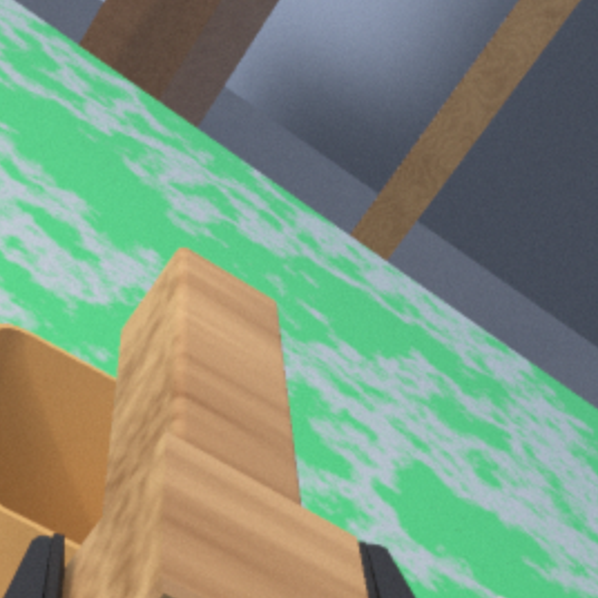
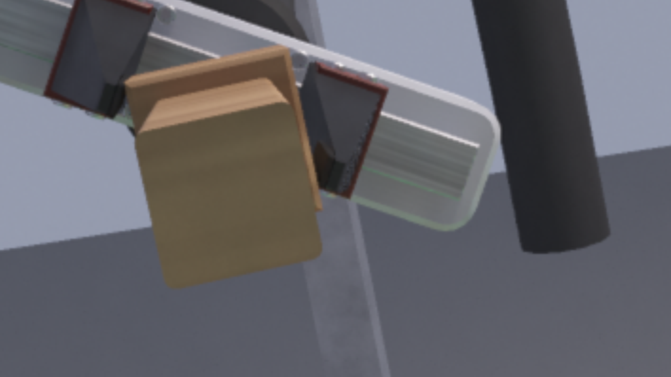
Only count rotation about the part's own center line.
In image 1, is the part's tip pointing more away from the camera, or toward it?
away
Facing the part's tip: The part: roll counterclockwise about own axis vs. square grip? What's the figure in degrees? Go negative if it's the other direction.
31.0
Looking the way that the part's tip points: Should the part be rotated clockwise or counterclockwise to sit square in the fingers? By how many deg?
counterclockwise, 31.0°
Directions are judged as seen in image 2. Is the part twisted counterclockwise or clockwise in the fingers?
counterclockwise
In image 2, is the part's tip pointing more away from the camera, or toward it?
toward
